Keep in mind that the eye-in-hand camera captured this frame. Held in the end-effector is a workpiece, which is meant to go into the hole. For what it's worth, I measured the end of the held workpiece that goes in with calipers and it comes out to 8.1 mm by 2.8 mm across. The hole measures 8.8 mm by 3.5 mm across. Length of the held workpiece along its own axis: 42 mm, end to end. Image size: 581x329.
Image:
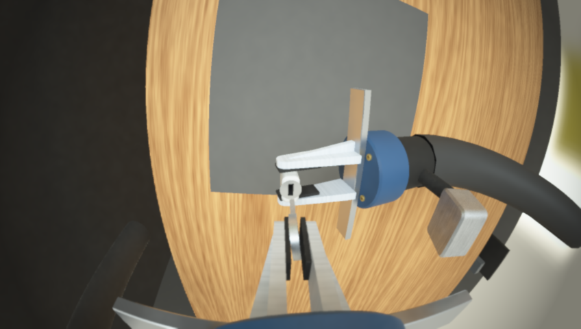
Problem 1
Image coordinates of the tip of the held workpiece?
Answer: (292, 201)
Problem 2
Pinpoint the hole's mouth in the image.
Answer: (290, 189)
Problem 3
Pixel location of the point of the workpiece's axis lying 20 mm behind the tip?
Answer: (293, 223)
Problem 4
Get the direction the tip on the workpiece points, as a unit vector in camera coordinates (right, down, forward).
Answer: [-0.04, -0.41, 0.91]
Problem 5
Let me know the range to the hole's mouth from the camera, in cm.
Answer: 14.0 cm
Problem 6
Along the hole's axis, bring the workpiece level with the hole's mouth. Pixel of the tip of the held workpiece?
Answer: (290, 192)
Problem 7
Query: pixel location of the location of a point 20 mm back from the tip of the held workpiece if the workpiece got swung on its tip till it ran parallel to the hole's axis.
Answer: (296, 222)
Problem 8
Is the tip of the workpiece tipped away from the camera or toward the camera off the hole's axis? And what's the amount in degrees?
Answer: 1° toward
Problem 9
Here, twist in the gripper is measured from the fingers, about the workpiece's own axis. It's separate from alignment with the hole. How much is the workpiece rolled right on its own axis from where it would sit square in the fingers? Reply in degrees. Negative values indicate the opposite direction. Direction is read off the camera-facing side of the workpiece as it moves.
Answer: -9
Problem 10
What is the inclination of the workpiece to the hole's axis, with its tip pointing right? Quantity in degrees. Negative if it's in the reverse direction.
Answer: 3
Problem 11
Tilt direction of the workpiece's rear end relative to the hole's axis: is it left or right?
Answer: left
